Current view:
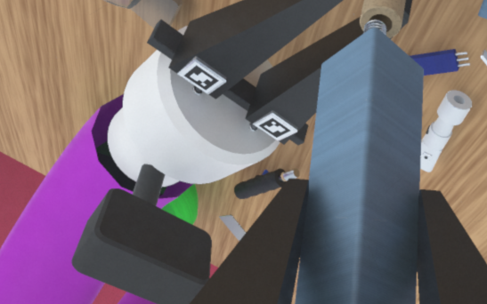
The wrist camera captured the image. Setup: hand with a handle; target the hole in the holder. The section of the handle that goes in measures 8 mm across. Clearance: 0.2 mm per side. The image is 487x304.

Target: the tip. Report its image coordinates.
(375, 28)
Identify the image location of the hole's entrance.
(380, 23)
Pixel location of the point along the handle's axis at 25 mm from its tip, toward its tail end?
(371, 81)
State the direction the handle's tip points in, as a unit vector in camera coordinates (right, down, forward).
[0.09, -0.86, 0.50]
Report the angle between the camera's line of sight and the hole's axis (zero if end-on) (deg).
41.9
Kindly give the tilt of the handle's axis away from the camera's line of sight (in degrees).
40.8
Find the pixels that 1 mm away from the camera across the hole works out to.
2.3
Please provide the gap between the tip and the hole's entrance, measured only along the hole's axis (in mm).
2.4
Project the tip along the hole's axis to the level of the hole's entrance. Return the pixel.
(376, 23)
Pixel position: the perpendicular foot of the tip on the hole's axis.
(379, 28)
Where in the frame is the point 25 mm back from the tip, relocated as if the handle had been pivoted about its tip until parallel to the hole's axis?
(364, 82)
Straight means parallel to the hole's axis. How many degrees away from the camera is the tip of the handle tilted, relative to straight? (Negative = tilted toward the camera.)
1.9°
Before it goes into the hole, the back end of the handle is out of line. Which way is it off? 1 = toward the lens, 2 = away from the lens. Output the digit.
1
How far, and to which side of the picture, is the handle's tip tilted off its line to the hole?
4.9° to the left
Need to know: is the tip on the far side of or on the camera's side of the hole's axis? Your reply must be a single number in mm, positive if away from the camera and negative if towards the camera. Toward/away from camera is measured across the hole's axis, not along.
0.1
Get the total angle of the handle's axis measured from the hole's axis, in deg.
5.3
